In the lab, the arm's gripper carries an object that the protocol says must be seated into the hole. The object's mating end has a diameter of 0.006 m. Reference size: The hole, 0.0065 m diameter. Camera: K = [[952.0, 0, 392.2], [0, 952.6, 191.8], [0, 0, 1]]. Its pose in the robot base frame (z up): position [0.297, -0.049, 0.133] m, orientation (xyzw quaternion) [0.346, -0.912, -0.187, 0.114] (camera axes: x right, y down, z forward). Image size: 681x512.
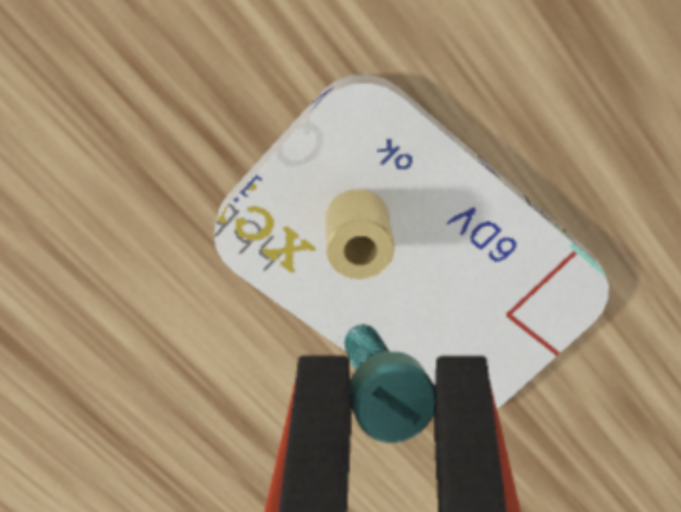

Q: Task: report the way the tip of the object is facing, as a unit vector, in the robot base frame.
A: [-0.03, 0.26, -0.97]
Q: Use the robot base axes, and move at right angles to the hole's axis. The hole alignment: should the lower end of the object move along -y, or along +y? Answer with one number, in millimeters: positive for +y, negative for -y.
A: 1
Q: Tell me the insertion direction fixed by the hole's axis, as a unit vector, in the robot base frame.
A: [0.00, 0.00, -1.00]
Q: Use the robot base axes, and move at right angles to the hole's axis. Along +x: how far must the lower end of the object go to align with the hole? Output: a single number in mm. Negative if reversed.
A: -3
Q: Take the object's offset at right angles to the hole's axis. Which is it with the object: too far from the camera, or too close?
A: Too close to the camera, 3 mm.
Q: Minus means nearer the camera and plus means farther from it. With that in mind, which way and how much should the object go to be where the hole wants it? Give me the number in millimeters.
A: +3 mm
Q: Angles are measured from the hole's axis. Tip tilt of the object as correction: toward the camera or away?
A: As correction, the tip should be tilted 12° toward the camera.
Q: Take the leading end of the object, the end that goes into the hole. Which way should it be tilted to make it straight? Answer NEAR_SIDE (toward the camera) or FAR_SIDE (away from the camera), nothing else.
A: NEAR_SIDE
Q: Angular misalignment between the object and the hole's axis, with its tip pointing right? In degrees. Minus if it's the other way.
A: -10
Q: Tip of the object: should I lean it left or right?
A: Right.
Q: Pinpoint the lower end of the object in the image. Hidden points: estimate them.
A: (361, 341)
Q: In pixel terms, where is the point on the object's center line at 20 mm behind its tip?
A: (390, 393)
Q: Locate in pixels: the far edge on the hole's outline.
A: (362, 265)
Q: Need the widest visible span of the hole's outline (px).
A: 34 px
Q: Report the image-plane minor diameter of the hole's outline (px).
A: 30 px
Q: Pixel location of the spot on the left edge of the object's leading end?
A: (343, 344)
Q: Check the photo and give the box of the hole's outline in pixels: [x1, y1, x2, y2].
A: [343, 235, 377, 265]
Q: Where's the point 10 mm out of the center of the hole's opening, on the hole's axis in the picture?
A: (363, 276)
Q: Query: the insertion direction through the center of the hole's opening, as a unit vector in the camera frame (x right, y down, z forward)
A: [-0.08, -0.42, 0.90]
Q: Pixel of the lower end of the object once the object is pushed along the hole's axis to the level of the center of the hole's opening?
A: (352, 235)
